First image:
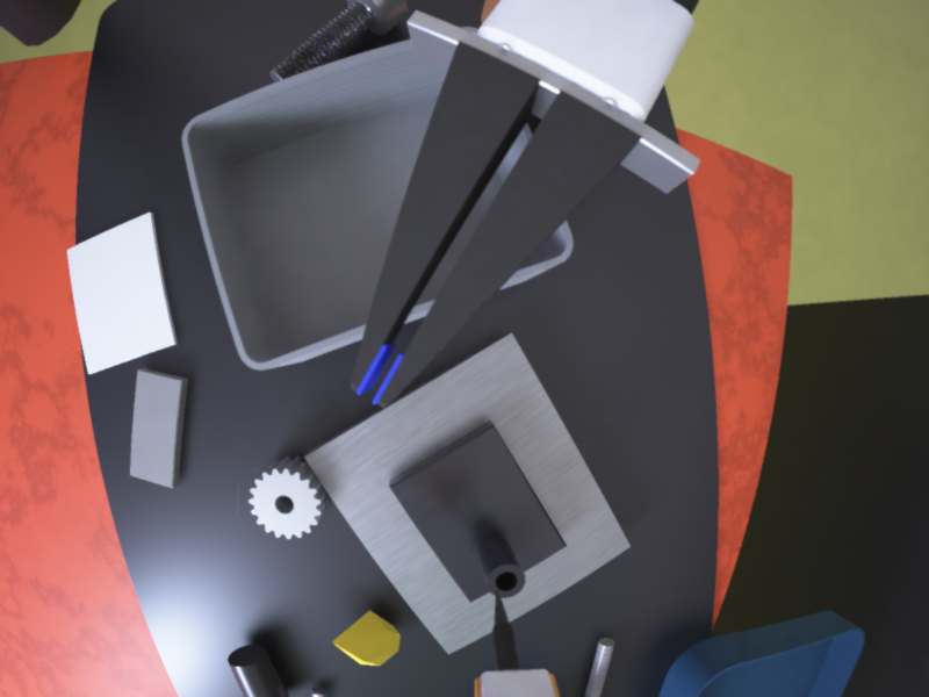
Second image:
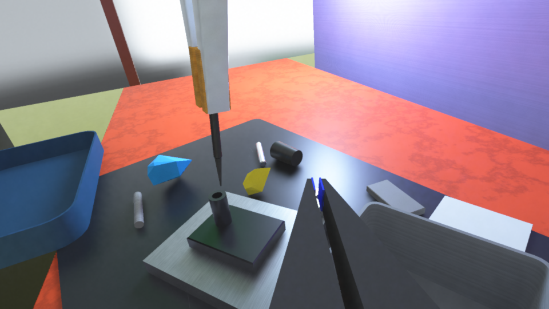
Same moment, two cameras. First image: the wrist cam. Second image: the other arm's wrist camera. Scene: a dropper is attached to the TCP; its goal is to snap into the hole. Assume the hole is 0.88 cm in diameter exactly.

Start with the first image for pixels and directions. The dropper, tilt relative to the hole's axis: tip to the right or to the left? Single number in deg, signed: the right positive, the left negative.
5

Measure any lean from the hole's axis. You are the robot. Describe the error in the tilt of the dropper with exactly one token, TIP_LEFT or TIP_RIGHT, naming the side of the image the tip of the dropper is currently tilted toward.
TIP_RIGHT

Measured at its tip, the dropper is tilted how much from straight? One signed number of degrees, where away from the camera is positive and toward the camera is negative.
+3°

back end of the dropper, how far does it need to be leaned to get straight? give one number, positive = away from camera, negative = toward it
+3°

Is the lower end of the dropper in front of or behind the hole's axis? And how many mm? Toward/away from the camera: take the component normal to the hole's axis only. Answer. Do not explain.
1.8 mm in front

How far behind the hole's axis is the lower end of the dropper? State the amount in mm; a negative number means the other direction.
-1.8
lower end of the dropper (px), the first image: (497, 591)
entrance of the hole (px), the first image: (506, 581)
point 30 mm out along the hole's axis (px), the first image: (523, 622)
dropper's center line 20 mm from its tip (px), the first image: (501, 618)
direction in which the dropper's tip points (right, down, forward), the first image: [0.00, 0.00, 1.00]
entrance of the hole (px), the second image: (217, 195)
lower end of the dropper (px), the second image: (220, 185)
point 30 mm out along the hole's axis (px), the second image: (209, 164)
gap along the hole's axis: 7.6 mm
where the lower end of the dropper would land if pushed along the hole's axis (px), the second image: (222, 193)
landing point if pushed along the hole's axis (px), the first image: (493, 582)

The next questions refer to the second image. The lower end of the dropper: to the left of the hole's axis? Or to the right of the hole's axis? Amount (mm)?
4.8 mm right

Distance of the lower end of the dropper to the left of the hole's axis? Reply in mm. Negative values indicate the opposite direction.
-4.8
